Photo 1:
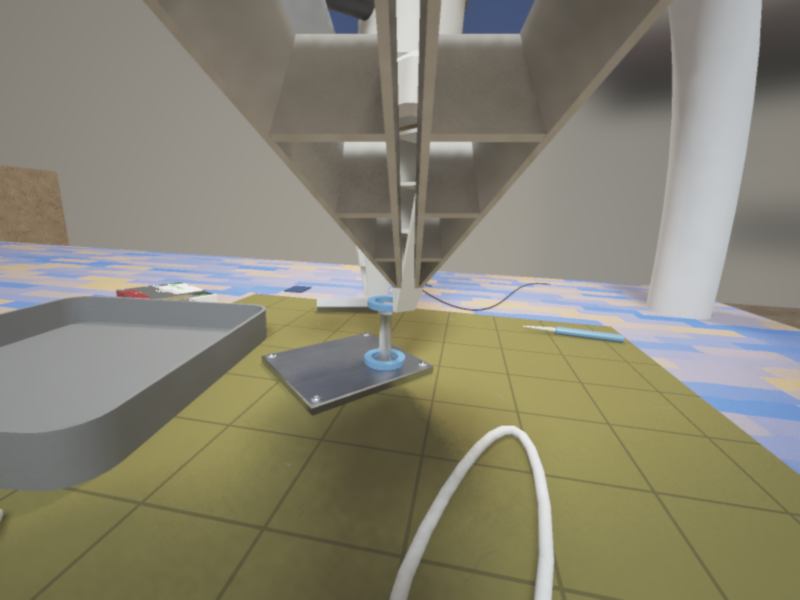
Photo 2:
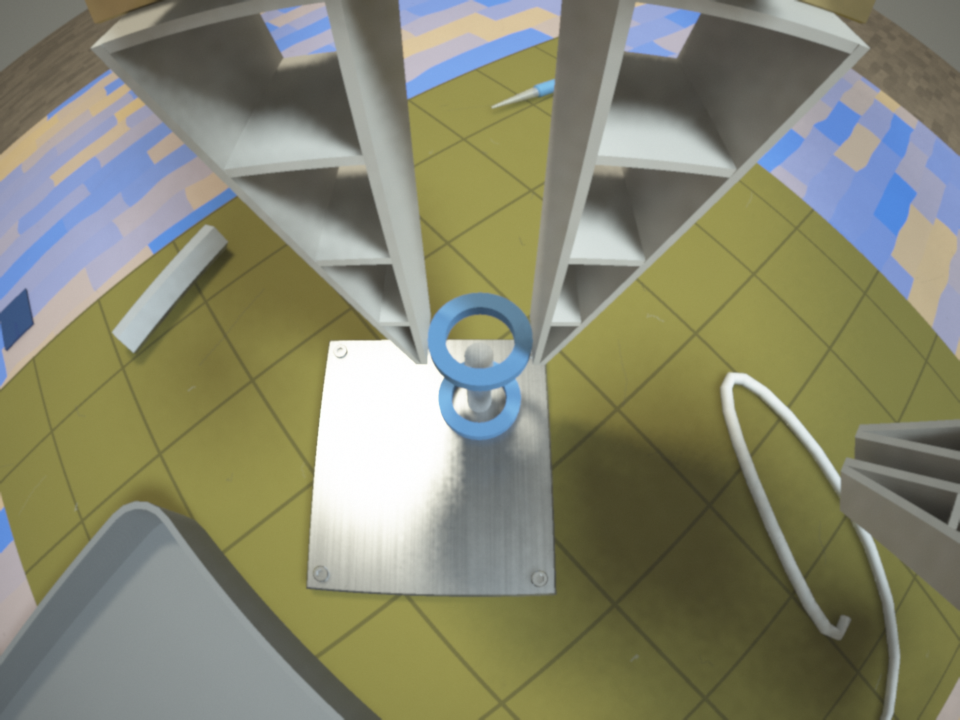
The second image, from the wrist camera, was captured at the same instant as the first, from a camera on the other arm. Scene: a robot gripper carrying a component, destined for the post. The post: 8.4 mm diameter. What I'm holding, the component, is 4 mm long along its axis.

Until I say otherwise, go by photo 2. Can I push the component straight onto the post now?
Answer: Yes. It's lined up and straight, so guide it straight on.
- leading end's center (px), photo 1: [388, 306]
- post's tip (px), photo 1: [386, 313]
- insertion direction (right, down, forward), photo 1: [-0.05, 0.97, 0.23]
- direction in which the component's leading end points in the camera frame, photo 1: [-0.05, 0.97, 0.23]
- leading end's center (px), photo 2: [480, 344]
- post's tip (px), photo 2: [478, 355]
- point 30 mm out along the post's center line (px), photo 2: [478, 298]
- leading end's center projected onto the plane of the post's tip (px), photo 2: [480, 351]
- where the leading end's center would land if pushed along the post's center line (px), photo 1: [388, 313]
